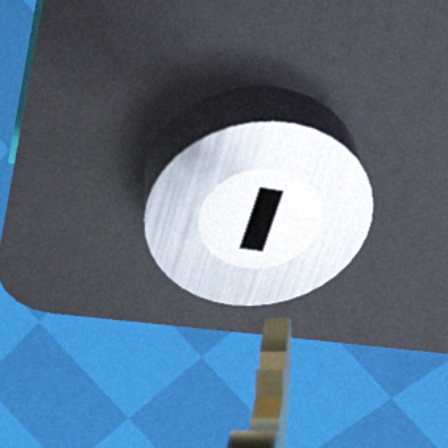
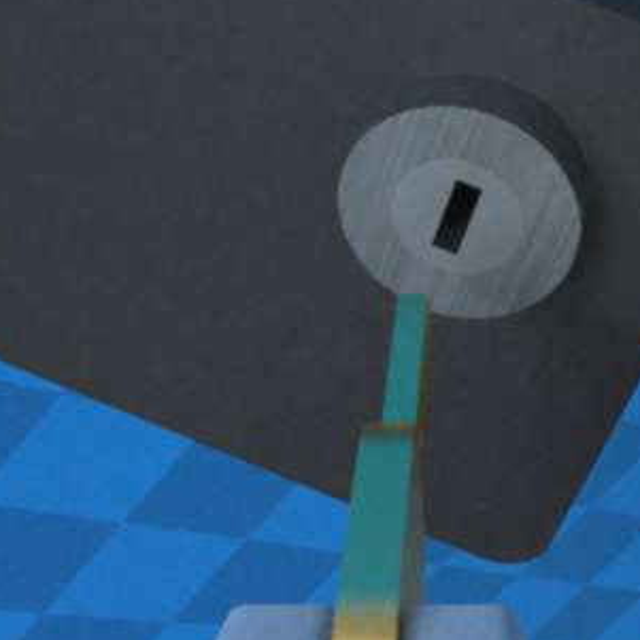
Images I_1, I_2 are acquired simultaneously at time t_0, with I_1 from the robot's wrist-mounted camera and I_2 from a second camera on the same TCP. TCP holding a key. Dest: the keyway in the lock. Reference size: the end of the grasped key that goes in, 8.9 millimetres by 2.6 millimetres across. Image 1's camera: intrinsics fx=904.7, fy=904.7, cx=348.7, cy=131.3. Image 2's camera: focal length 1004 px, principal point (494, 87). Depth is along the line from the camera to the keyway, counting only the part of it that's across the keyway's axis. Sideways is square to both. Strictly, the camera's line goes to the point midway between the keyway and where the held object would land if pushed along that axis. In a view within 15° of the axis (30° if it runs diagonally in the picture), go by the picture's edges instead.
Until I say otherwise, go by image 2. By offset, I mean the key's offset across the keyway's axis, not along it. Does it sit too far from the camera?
No.

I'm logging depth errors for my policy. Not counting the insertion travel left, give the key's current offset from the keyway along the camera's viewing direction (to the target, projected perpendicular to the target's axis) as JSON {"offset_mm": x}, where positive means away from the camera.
{"offset_mm": -1}

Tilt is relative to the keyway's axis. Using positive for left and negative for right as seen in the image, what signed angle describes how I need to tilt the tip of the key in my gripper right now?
-12°

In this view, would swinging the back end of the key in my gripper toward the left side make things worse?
No

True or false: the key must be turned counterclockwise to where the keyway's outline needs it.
False

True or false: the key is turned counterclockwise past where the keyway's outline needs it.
True

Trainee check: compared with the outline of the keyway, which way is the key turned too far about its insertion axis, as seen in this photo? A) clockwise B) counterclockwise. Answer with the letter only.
B
